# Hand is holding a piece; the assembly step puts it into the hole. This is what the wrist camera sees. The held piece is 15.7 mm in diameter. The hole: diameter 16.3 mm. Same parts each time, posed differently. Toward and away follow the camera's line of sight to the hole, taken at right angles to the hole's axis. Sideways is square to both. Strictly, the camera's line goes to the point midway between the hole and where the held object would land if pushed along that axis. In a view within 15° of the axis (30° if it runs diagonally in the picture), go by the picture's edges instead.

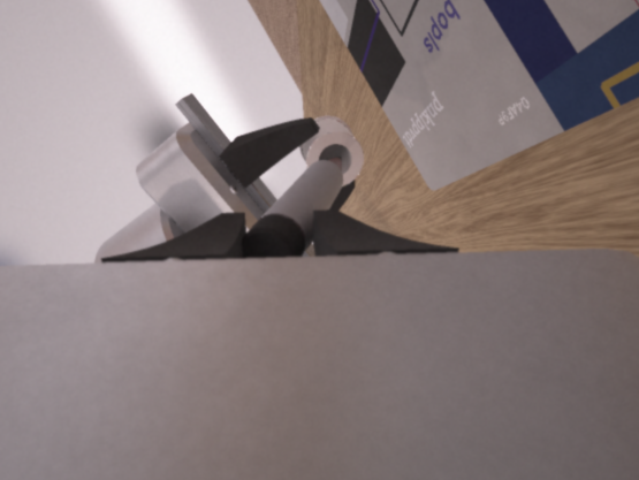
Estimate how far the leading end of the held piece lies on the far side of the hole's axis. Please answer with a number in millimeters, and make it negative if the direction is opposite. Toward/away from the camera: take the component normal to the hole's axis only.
-1

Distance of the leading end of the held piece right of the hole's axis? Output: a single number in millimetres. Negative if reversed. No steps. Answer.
3
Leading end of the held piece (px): (339, 157)

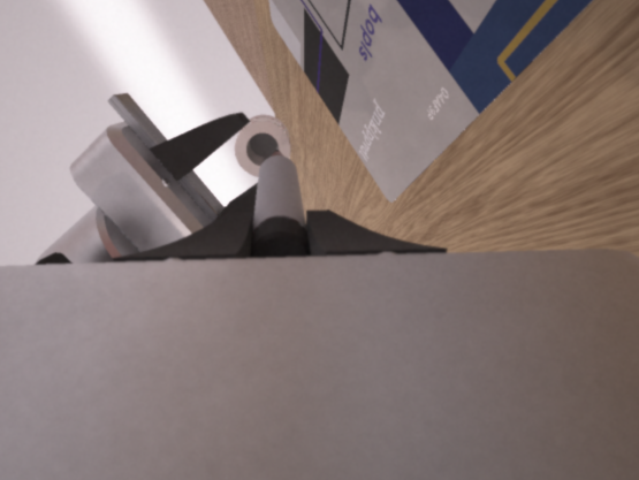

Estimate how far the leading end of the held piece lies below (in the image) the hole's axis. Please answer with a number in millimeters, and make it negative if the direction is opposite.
0

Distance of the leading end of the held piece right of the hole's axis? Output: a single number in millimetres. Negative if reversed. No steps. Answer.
7
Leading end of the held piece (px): (277, 151)

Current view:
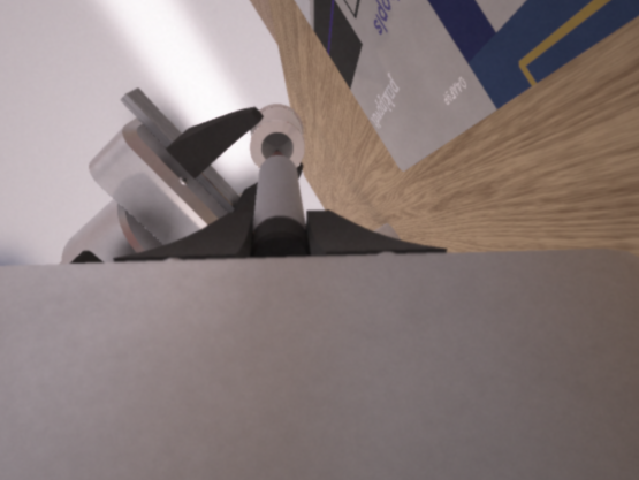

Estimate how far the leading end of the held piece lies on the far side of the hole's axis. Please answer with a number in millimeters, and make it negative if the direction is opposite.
0

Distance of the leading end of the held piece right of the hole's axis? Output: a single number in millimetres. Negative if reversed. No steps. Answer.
0
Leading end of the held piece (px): (277, 151)

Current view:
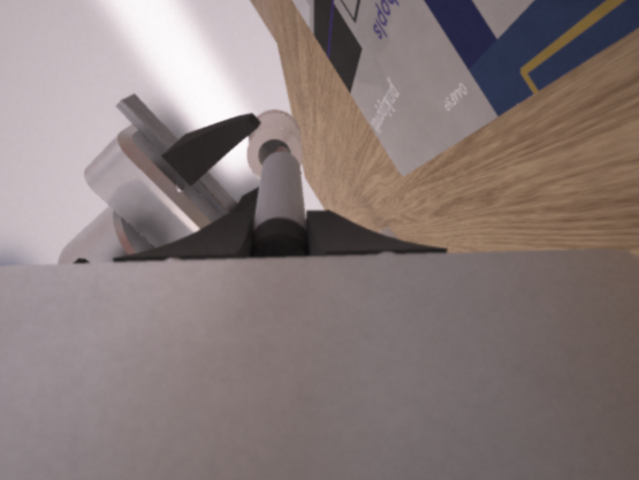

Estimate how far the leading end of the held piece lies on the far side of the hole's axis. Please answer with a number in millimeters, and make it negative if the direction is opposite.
-5

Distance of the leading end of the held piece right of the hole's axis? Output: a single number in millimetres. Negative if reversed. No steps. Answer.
3
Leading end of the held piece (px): (281, 145)

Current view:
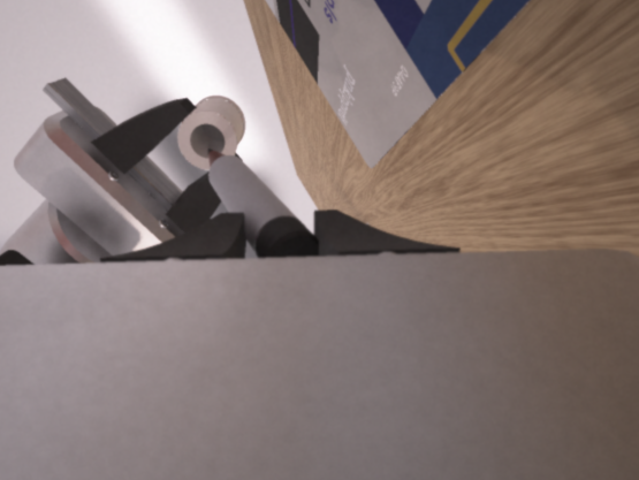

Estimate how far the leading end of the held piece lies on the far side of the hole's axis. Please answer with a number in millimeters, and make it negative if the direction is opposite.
3

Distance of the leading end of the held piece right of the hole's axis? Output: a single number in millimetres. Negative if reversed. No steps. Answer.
3
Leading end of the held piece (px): (209, 150)

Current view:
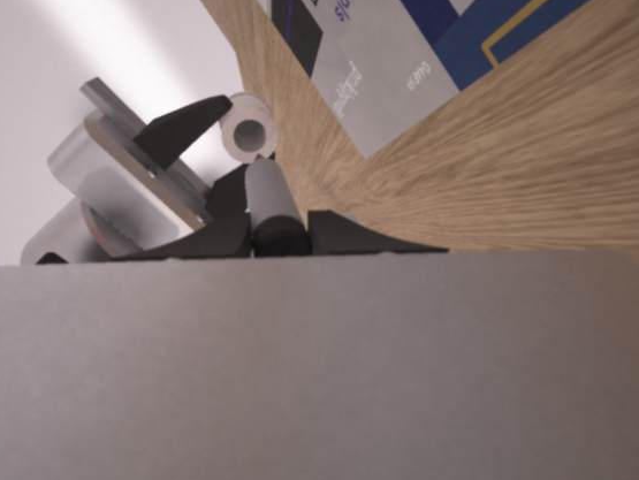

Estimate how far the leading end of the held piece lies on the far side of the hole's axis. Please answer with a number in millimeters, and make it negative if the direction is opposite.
8

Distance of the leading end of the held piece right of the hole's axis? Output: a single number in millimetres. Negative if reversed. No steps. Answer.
2
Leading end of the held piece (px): (258, 155)

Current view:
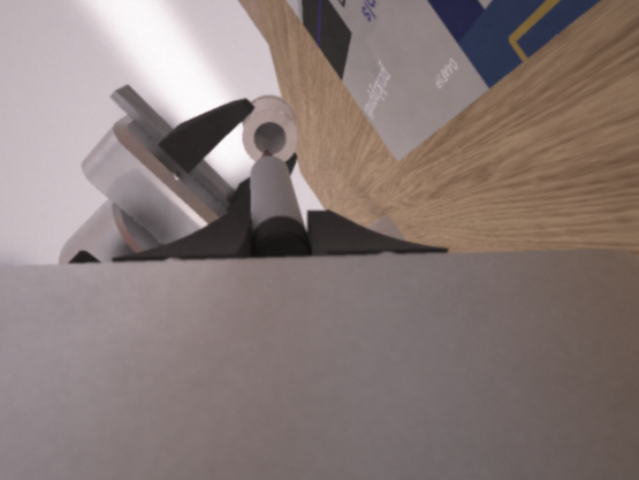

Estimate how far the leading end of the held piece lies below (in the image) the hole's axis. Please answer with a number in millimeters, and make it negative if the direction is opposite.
5

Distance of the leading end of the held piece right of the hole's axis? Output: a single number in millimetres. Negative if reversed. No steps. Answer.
-2
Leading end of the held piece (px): (266, 151)

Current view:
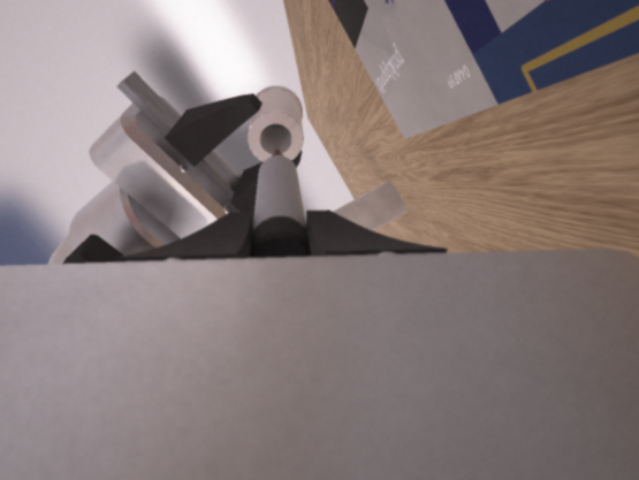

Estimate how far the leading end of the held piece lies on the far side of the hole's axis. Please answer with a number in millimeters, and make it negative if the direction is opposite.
3

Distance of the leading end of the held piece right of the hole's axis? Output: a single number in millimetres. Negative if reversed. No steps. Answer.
1
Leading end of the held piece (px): (277, 151)
